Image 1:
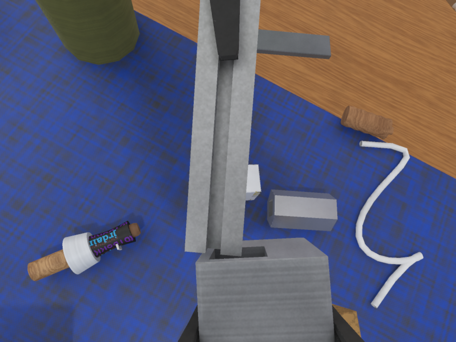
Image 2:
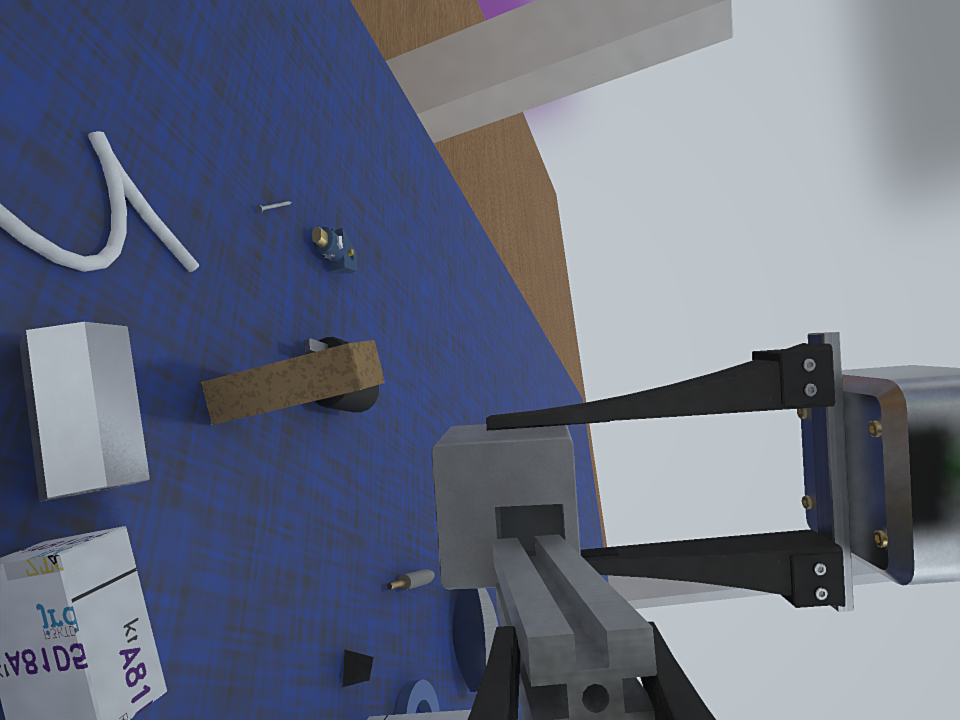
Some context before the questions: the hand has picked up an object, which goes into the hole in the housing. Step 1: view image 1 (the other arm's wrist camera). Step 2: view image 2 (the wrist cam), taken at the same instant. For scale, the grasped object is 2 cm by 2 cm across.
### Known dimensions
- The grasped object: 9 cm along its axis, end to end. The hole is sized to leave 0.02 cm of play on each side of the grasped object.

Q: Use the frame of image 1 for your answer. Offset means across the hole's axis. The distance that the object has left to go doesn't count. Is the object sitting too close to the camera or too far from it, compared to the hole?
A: Too far
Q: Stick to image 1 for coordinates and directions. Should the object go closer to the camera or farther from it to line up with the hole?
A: Closer
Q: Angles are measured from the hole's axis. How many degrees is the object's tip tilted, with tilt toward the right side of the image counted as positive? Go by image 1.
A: -7°
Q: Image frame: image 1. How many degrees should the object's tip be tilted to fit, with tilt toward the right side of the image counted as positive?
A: 7°
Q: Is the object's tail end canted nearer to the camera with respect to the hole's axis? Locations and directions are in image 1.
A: yes
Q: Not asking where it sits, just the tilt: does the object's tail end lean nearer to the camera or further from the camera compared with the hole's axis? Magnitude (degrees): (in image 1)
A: nearer, 8°
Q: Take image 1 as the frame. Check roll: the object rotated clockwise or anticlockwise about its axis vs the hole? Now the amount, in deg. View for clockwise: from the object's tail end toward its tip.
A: 0°
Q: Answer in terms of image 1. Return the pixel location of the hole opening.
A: x=238, y=252
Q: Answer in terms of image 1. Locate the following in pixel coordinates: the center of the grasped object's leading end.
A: x=215, y=245
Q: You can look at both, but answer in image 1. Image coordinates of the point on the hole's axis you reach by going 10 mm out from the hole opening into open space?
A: x=237, y=225
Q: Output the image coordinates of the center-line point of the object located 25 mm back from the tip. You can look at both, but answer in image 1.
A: x=220, y=180
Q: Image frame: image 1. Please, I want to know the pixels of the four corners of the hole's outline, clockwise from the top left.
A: x=214, y=248, x=264, y=246, x=267, y=256, x=208, y=259
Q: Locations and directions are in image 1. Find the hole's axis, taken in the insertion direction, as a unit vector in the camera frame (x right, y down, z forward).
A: [0.06, 1.00, -0.07]
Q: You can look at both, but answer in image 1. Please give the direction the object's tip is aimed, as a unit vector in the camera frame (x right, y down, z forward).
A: [-0.07, 0.99, 0.07]
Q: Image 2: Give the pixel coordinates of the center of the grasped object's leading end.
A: x=528, y=571
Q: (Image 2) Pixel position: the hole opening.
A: x=531, y=539
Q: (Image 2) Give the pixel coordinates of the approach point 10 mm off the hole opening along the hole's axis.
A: x=530, y=550
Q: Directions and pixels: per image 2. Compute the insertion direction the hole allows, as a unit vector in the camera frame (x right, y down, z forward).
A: [0.08, -0.04, 1.00]
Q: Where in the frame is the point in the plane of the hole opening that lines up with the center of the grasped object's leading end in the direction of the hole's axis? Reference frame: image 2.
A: x=528, y=568
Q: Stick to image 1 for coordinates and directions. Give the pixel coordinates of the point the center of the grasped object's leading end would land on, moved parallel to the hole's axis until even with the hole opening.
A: x=216, y=252
